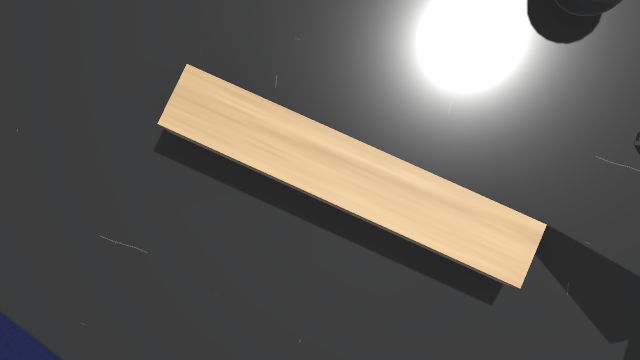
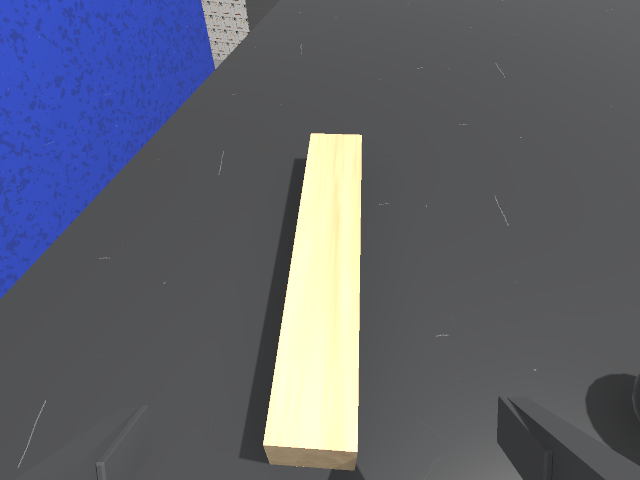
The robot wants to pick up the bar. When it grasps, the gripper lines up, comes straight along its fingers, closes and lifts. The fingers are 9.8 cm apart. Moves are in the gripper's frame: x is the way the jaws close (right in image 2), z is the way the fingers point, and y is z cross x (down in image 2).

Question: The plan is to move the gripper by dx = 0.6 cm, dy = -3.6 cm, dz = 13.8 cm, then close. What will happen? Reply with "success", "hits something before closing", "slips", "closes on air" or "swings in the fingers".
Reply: success

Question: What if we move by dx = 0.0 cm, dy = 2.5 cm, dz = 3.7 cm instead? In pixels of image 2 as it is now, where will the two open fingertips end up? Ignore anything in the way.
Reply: (194, 432) and (453, 426)

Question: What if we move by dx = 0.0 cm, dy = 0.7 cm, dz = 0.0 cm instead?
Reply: (152, 451) and (496, 442)

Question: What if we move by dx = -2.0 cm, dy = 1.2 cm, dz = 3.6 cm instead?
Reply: (136, 403) and (401, 396)

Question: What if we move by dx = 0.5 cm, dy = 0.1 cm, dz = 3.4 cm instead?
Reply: (201, 376) and (471, 369)
